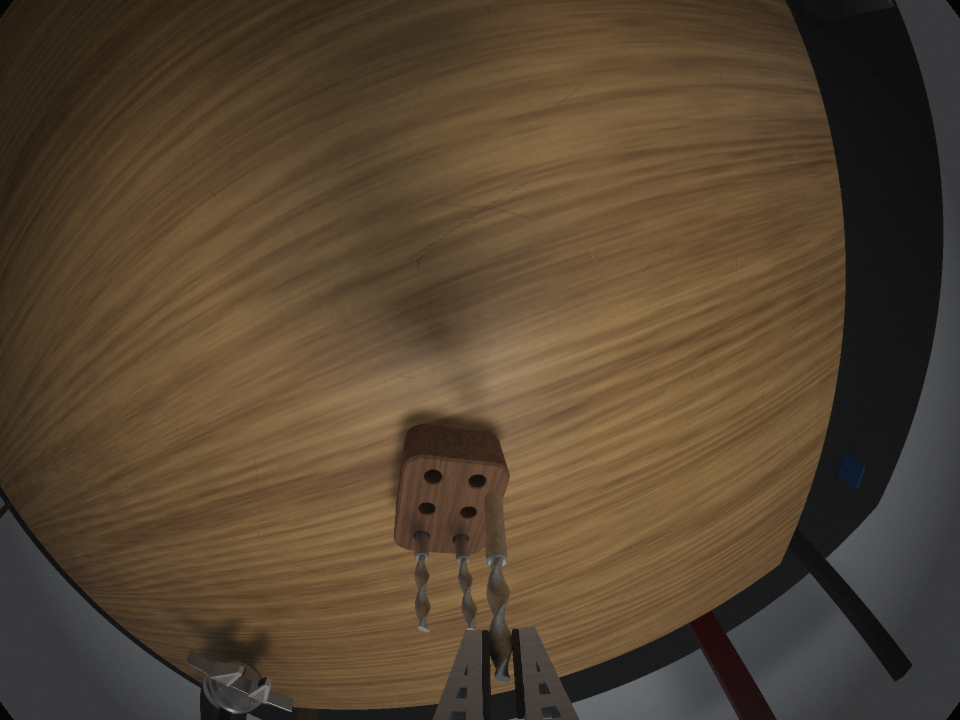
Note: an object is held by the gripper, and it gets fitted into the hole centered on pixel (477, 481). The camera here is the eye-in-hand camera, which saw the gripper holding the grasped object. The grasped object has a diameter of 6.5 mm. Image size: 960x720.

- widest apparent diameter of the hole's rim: 18 px
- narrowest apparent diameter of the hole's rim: 13 px
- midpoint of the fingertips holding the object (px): [500, 635]
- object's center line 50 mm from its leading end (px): [499, 615]
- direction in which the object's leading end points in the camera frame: [0.00, -0.34, 0.94]
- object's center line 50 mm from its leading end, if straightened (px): [522, 615]
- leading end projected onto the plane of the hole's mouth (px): [484, 459]
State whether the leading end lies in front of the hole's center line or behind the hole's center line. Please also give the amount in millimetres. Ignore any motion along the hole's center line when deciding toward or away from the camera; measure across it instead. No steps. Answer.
in front, 11.6 mm
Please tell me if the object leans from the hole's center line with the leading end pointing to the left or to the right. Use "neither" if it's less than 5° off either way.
right
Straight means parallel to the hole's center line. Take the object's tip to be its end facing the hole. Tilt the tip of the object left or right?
Left
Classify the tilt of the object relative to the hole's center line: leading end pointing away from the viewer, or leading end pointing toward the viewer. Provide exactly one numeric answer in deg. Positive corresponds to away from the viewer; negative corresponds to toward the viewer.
+2
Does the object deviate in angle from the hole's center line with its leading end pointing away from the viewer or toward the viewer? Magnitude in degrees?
away, 2°
